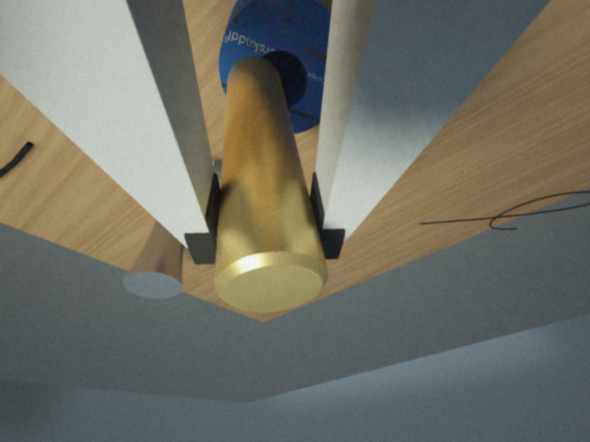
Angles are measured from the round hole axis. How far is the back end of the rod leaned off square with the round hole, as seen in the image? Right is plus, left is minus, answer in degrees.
3°

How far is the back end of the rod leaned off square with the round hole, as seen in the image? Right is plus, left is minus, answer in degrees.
3°

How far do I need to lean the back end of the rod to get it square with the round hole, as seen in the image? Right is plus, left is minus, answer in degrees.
-3°

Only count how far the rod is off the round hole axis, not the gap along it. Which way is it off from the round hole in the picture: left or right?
Left

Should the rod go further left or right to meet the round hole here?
right
